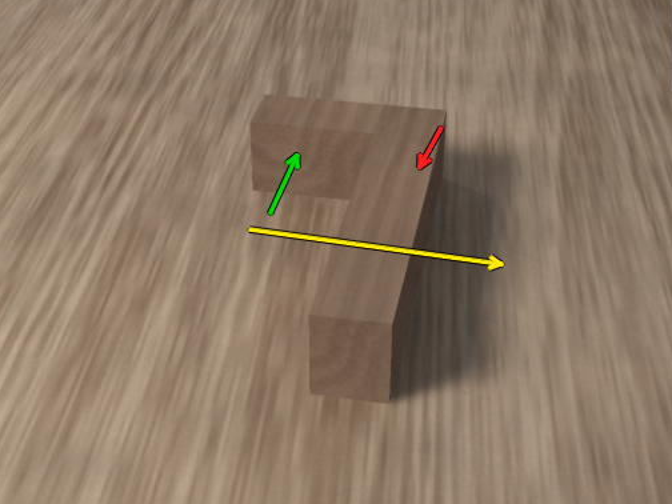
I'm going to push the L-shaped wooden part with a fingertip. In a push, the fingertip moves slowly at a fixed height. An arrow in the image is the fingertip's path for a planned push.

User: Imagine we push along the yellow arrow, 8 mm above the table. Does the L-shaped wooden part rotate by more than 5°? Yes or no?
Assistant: Yes
